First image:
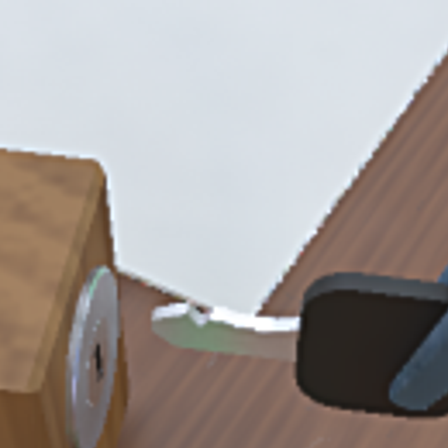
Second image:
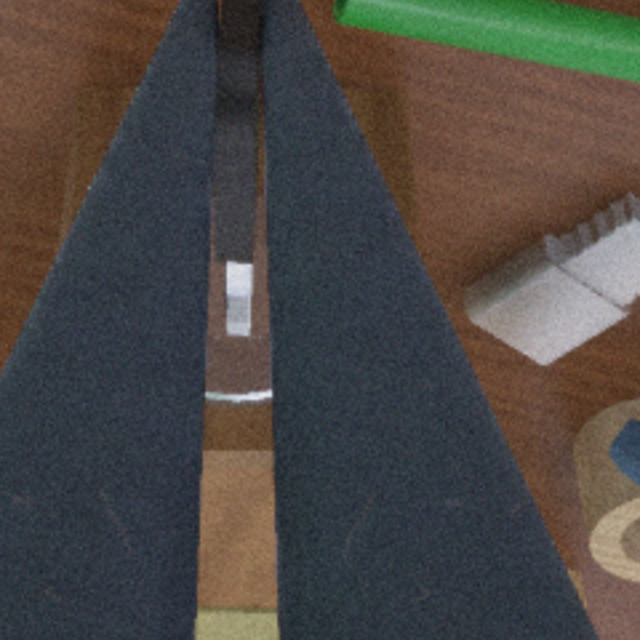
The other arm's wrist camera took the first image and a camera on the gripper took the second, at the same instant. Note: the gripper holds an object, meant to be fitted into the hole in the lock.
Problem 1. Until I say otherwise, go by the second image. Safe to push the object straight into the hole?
Not yet. Twist the object 2.6° counterclockwise, as seen from its tail end. Shift the object 11.2 mm away from the camera. Then slide it straight in.
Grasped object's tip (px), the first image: (153, 320)
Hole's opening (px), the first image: (98, 362)
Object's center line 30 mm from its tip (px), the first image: (378, 348)
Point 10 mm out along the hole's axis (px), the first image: (168, 371)
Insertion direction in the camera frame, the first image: [-0.99, -0.13, 0.05]
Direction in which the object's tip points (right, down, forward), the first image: [-0.99, -0.13, 0.05]
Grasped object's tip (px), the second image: (239, 326)
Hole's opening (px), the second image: (236, 289)
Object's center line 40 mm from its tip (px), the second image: (240, 16)
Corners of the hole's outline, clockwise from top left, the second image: (225, 261), (247, 262), (247, 317), (224, 317)
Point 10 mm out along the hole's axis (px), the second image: (236, 225)
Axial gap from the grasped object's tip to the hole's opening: 8.4 mm
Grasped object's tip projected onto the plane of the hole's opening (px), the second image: (239, 379)
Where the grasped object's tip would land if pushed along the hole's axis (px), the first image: (90, 312)
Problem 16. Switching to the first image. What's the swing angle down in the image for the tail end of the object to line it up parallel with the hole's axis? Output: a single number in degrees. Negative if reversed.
0.0
